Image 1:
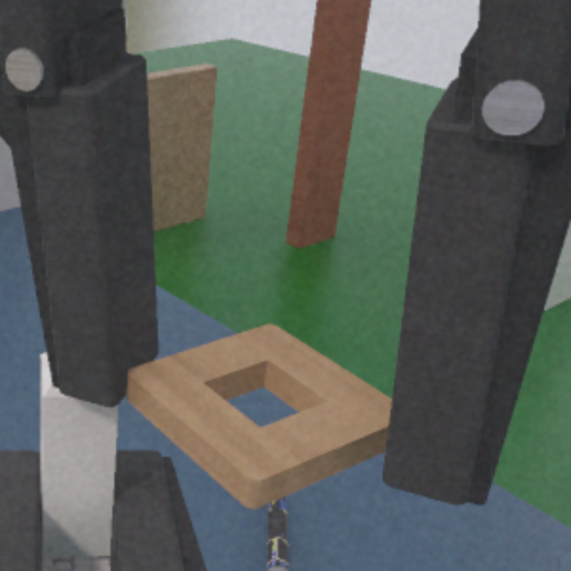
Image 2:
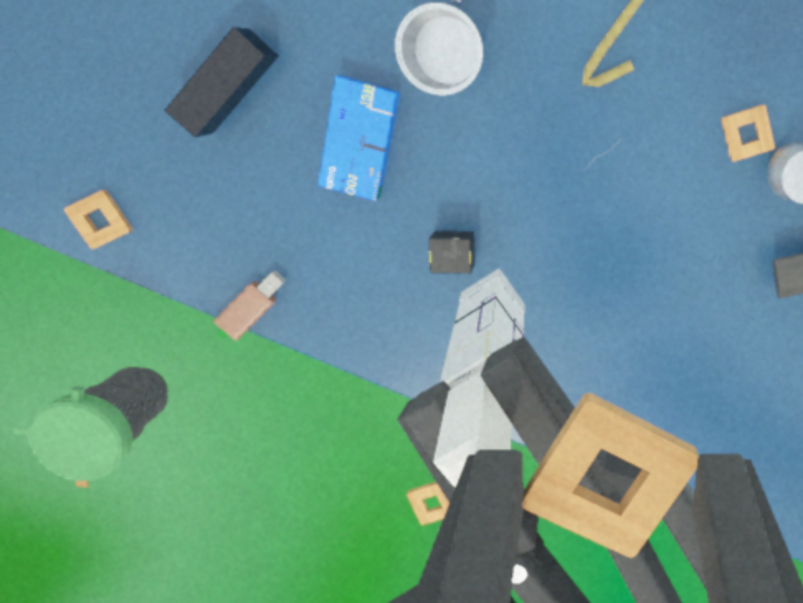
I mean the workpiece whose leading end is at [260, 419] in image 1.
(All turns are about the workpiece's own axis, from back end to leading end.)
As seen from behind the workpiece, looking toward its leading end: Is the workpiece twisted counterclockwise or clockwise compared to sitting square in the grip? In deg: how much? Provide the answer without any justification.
Clockwise, 29 degrees
